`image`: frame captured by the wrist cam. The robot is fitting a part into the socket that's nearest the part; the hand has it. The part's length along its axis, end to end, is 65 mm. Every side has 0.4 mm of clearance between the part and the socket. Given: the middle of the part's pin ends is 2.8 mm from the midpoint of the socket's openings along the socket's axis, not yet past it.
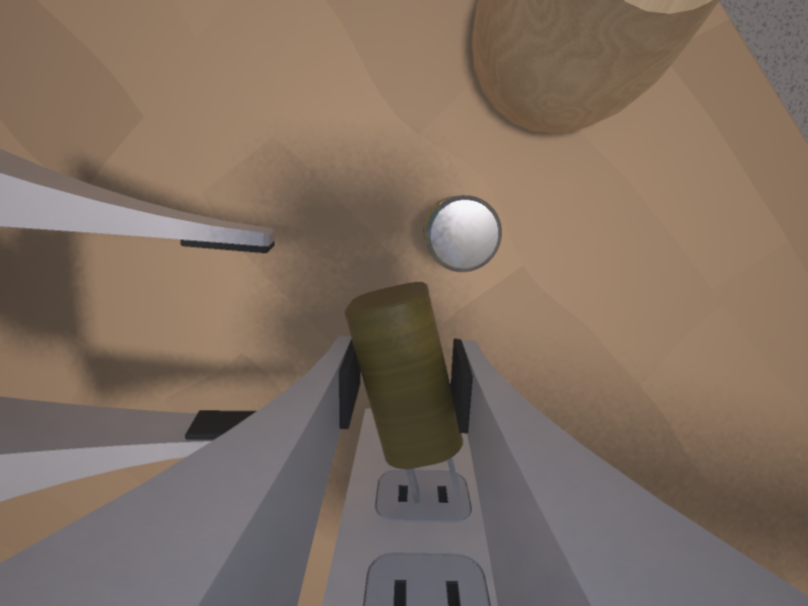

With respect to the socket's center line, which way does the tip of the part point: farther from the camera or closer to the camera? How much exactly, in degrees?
closer, 1 deg
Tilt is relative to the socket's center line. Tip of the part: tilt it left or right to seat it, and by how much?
Left by 14°
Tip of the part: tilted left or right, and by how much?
Right by 14°
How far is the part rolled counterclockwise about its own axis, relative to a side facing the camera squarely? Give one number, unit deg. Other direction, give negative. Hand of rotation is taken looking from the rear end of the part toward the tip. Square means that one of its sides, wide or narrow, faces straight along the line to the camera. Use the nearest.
-6
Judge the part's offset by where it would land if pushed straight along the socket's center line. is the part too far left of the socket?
no
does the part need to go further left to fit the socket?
yes
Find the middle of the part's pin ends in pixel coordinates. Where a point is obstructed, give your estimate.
(437, 493)
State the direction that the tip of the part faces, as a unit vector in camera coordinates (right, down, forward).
[0.23, 0.95, 0.20]
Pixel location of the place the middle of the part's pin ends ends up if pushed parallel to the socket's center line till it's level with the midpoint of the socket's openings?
(437, 500)
